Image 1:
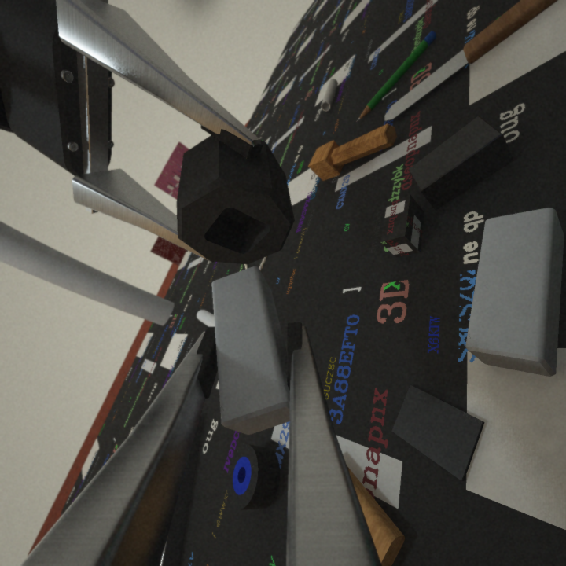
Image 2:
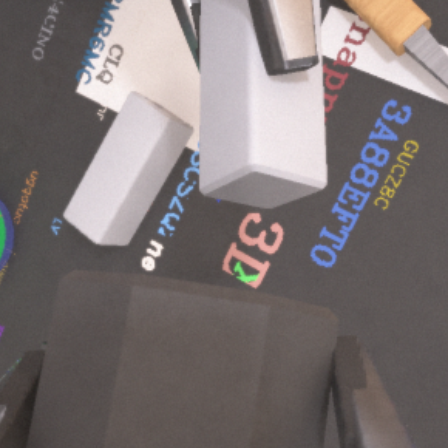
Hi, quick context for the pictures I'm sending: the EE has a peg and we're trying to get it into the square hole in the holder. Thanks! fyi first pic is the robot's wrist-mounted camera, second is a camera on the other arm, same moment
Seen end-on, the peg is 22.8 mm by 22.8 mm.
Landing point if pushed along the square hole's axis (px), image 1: (241, 245)

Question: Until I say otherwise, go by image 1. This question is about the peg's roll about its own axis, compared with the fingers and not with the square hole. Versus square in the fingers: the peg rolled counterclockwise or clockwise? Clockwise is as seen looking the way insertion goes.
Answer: Counterclockwise
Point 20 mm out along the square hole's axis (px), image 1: (238, 264)
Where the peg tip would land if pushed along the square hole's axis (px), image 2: (246, 300)
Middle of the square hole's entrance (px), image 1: (237, 233)

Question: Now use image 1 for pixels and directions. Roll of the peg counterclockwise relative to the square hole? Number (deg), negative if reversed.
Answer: -35.8

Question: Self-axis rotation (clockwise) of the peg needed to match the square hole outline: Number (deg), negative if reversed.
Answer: -35.8
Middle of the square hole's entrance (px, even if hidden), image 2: (206, 293)
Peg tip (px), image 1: (243, 286)

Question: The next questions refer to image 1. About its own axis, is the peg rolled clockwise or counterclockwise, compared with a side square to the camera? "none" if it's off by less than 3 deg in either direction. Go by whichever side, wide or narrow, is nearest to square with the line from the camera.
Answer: Counterclockwise

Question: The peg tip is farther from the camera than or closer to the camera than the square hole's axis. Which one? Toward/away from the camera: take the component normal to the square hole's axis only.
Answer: Farther

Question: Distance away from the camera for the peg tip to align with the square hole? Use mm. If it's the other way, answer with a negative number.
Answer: -9.7
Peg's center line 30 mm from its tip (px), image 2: (260, 75)
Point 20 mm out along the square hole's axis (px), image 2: (220, 205)

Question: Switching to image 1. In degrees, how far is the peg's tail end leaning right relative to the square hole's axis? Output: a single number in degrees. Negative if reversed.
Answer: 5.1

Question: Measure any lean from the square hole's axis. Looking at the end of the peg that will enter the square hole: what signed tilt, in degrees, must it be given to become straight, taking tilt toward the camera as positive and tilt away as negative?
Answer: 8.0°

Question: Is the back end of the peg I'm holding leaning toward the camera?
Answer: Yes.
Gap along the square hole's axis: 25.6 mm

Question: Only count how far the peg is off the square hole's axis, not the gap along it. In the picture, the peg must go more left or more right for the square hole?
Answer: More left

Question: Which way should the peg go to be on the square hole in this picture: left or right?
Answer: left
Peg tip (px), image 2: (262, 192)
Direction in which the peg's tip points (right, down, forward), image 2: [0.02, 0.98, -0.18]

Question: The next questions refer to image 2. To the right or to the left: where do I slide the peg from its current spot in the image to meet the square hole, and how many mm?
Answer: To the left, 9.1 mm

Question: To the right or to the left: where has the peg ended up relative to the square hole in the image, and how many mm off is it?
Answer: To the right, 9.1 mm
